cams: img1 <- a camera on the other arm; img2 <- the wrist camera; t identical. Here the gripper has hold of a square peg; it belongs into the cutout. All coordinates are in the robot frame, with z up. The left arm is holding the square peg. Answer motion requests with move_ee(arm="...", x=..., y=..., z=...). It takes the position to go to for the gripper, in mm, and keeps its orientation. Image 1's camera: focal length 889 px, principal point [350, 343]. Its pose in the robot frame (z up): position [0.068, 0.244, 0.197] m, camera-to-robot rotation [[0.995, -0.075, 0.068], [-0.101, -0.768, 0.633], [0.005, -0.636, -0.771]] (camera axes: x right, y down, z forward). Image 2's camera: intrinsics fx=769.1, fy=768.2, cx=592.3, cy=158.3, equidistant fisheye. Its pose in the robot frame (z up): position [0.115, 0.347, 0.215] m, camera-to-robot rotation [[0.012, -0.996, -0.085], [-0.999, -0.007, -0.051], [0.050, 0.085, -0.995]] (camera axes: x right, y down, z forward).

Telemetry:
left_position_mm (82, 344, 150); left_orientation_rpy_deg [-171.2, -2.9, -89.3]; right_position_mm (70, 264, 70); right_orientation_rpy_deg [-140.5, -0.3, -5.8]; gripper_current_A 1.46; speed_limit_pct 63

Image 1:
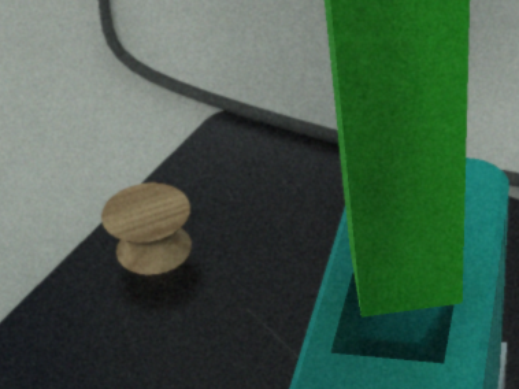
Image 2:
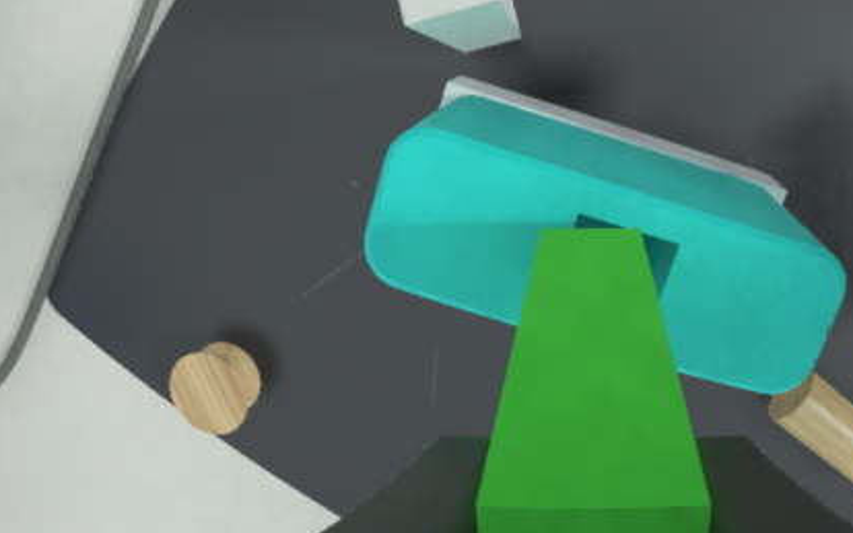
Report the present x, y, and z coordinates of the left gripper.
(82, 344, 150)
